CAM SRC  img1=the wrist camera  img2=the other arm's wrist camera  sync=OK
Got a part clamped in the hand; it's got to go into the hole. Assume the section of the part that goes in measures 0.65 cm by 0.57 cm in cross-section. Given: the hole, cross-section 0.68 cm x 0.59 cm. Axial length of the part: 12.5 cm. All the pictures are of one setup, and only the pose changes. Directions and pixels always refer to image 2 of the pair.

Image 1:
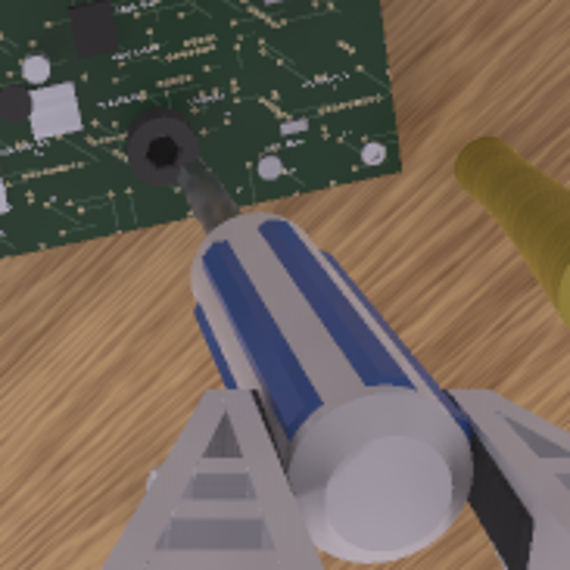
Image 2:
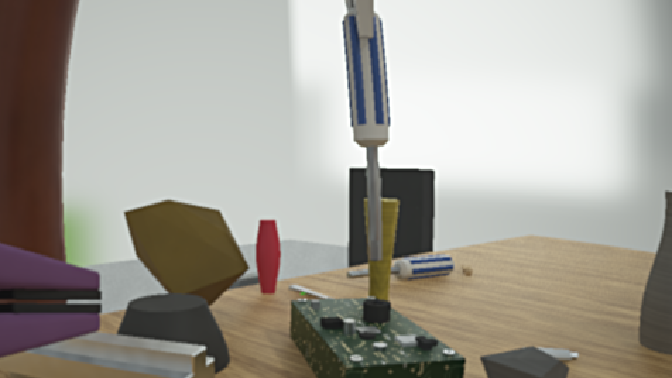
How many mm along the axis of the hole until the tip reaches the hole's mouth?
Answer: 20.2 mm

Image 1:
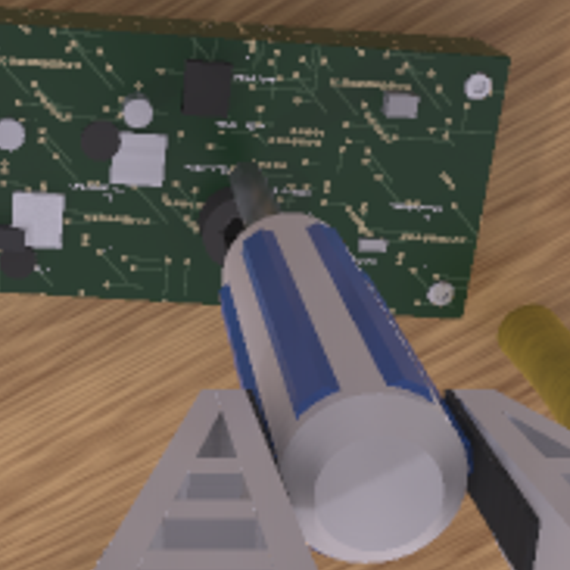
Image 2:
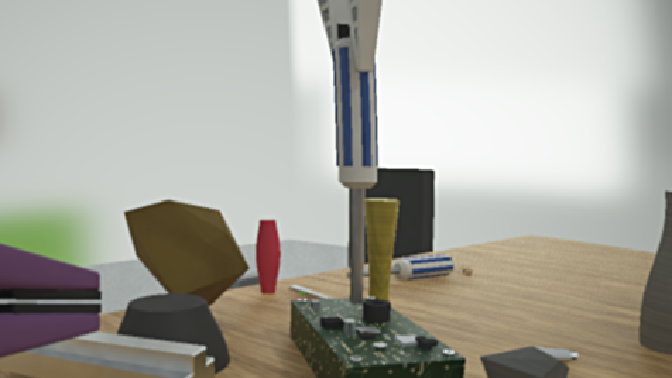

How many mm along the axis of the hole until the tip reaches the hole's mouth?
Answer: 0.4 mm

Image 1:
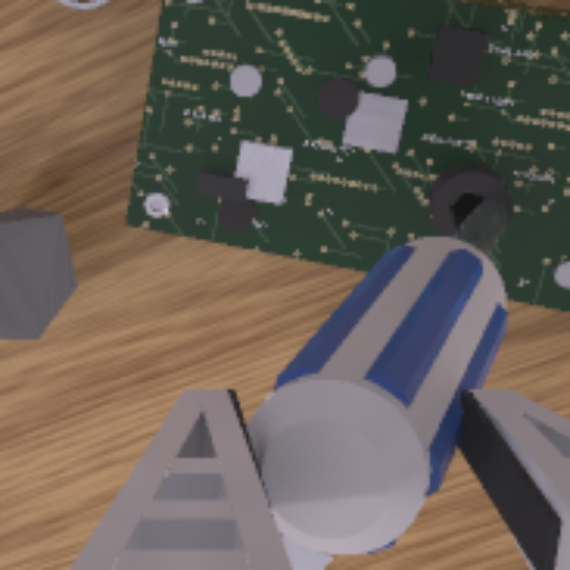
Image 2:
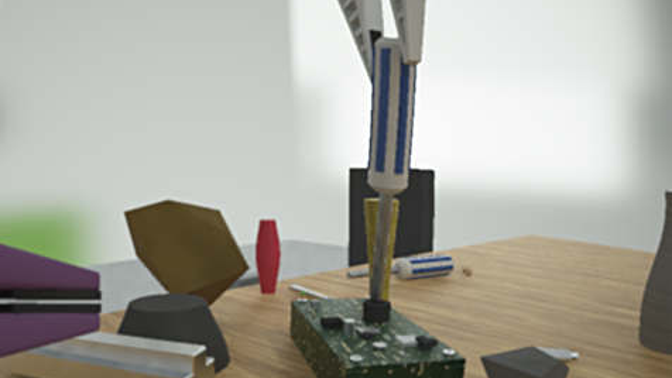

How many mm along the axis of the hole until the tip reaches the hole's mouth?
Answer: 0.8 mm

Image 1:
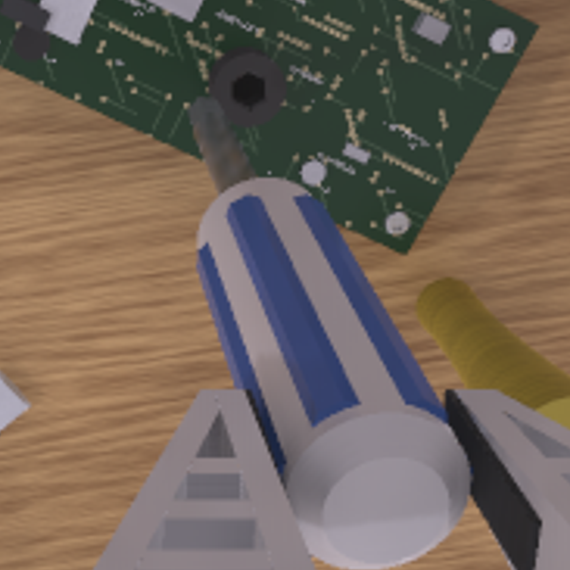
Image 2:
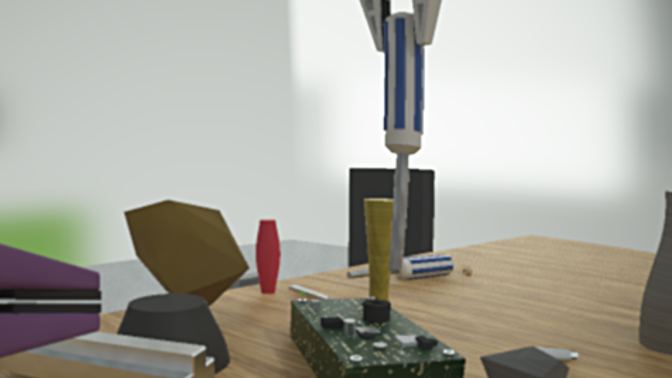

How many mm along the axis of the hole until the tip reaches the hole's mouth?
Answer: 17.3 mm

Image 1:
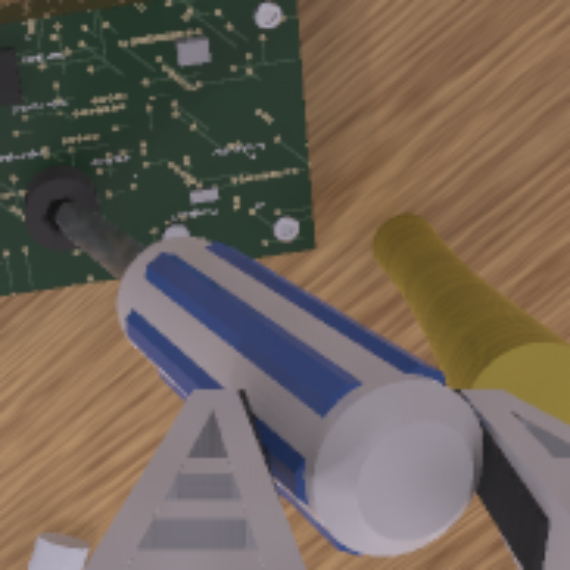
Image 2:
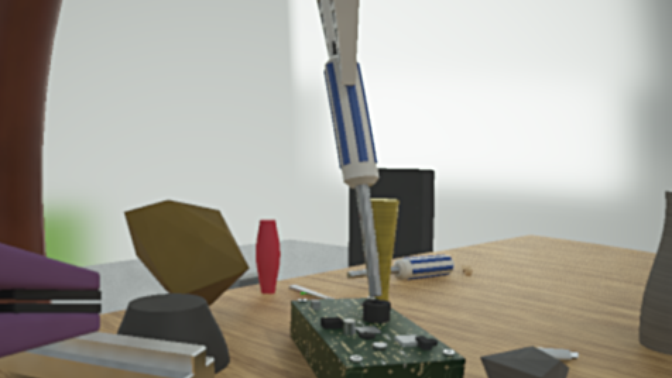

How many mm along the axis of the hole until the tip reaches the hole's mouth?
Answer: 2.7 mm

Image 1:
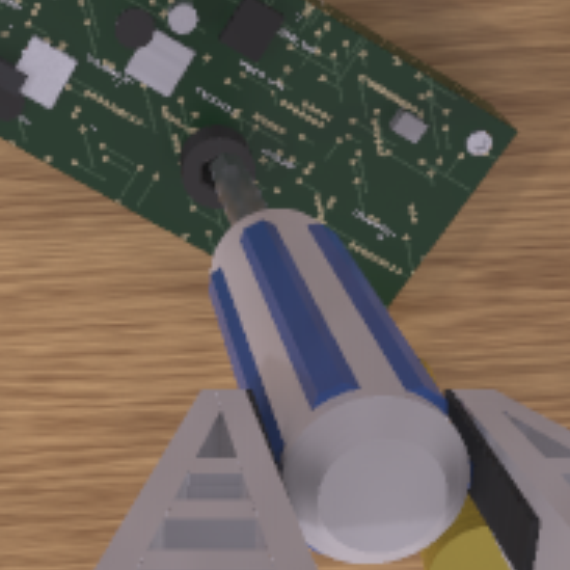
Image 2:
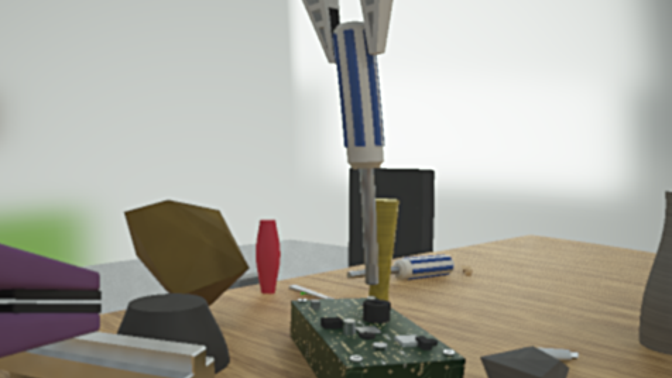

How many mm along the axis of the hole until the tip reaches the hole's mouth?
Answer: 9.6 mm
